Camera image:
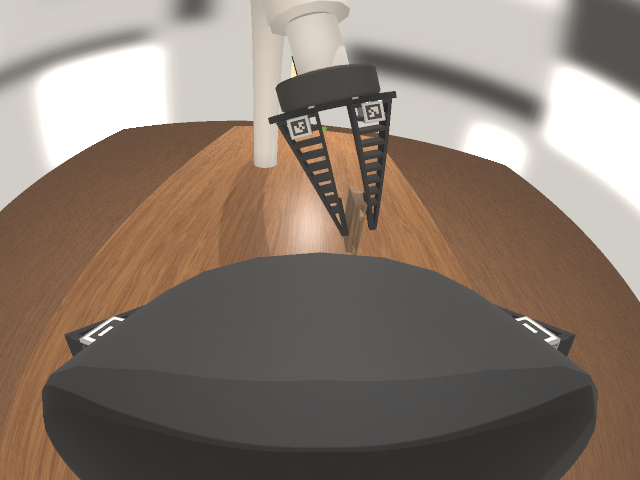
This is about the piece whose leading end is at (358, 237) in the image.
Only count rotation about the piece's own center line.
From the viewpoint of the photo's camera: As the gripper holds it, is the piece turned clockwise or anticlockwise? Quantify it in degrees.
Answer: Clockwise, 19°

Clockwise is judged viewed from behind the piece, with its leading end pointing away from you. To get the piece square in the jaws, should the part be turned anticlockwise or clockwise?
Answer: Clockwise

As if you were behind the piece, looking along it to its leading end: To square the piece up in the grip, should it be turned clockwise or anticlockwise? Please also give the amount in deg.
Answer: Clockwise, 19°
